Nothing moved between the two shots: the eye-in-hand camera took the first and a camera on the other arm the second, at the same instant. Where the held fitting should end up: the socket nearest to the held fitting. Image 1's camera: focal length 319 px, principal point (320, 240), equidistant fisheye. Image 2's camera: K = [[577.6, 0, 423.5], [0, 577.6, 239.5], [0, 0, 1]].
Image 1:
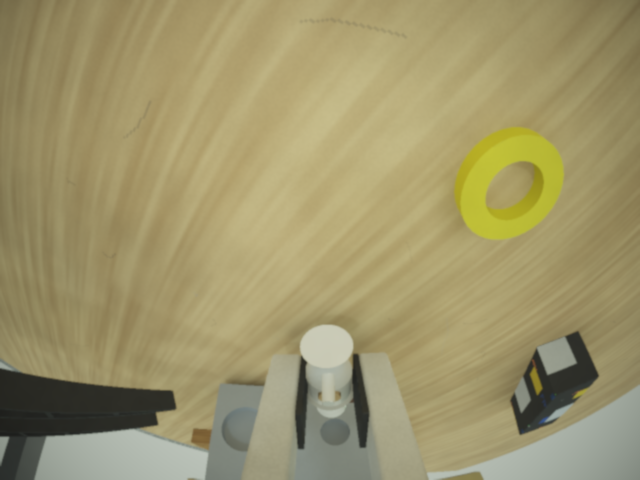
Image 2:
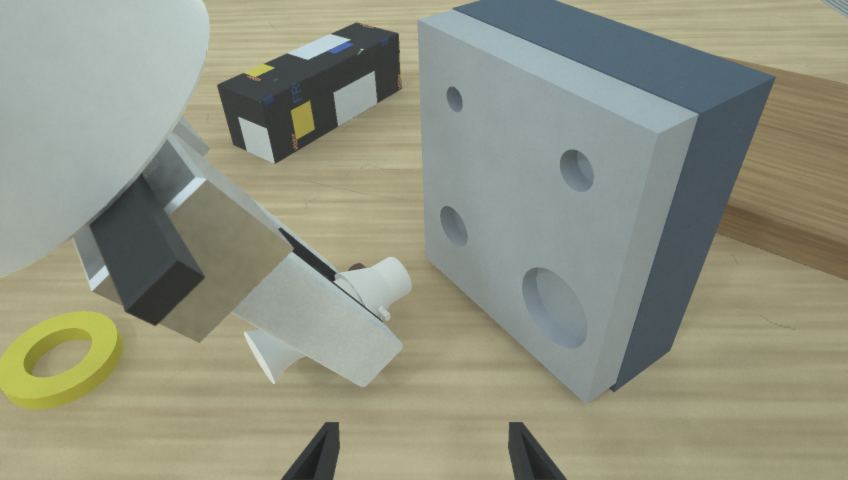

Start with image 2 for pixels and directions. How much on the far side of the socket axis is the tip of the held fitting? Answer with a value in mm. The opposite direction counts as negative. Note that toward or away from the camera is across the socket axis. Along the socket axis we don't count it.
3.5
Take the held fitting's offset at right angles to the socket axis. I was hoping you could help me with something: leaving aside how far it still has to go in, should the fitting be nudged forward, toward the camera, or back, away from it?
forward
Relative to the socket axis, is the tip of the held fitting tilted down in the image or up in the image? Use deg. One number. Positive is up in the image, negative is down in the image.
4.0
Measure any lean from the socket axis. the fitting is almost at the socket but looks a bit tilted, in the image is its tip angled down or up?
its tip is angled up.
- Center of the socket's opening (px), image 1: (335, 431)
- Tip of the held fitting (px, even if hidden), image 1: (331, 405)
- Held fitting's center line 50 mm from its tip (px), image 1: (326, 346)
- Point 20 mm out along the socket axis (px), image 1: (336, 421)
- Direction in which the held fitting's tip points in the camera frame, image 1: [0.06, 0.80, 0.60]
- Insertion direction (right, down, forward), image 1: [0.02, 0.76, 0.65]
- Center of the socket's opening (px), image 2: (453, 226)
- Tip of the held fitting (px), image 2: (400, 274)
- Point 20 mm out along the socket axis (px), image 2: (404, 250)
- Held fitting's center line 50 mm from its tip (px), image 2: (261, 356)
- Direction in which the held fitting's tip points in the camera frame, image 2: [0.79, -0.45, 0.42]
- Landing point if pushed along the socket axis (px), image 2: (457, 245)
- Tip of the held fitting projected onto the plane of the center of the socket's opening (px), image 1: (330, 419)
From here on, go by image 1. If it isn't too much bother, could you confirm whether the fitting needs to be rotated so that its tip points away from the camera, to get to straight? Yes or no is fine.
Yes
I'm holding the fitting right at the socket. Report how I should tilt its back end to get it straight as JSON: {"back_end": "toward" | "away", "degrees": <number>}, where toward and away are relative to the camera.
{"back_end": "toward", "degrees": 3.0}
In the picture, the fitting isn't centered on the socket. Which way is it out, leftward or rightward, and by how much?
Leftward, 2.7 mm
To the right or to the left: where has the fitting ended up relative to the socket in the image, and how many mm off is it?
To the left, 2.7 mm
